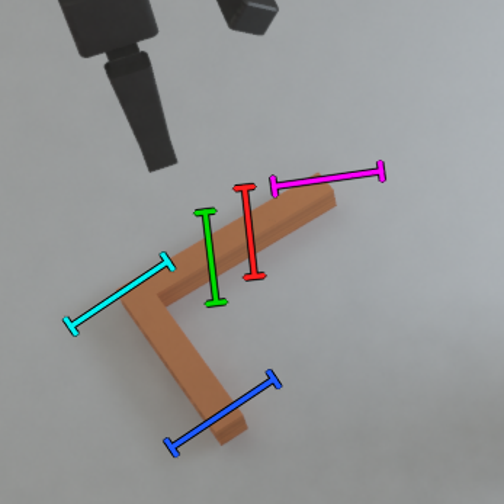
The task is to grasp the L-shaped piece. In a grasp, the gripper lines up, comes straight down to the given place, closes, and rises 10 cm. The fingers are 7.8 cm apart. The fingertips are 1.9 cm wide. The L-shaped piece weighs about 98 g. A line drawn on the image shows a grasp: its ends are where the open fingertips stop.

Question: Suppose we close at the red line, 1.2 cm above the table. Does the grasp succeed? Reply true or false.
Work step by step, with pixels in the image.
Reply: Open fingertips: (244, 187) and (254, 276)
Way in: clear.
The fingers overlap it by 0.8 cm from their tips.
Width at the pads: 3.1 cm
Once gripped, the pads press on it head-on.
Weight: about 98 g
Center of mass: (213, 294), 5.3 cm horizontally from the middle of where it's gripped
The pads can hold that.
Answer: true
